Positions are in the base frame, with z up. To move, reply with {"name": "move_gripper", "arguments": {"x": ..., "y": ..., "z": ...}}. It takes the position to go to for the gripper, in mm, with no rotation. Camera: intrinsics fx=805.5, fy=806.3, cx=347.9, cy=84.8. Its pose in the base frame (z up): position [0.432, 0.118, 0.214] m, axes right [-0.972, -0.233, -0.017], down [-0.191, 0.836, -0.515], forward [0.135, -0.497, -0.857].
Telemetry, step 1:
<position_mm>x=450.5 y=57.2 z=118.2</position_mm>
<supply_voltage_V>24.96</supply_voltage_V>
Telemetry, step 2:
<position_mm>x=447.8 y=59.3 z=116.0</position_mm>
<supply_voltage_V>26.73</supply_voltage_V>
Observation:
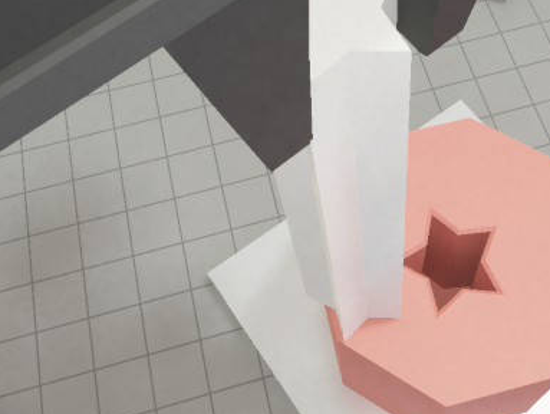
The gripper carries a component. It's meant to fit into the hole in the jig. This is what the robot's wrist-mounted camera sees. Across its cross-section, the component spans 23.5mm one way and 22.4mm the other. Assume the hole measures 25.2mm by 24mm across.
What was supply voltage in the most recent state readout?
26.73 V
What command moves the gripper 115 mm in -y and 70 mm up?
{"name": "move_gripper", "arguments": {"x": 447.8, "y": -55.7, "z": 186.0}}
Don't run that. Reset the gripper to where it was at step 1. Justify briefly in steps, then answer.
Now at x=447.8 y=59.3 z=116.0
Move by x=2.7 y=-2.1 z=2.2
x: 447.8 + 2.7 = 450.5
y: 59.3 - 2.1 = 57.2
z: 116.0 + 2.2 = 118.2
So: {"name": "move_gripper", "arguments": {"x": 450.5, "y": 57.2, "z": 118.2}}
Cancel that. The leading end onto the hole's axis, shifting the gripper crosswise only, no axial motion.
{"name": "move_gripper", "arguments": {"x": 426.7, "y": 45.9, "z": 116.0}}
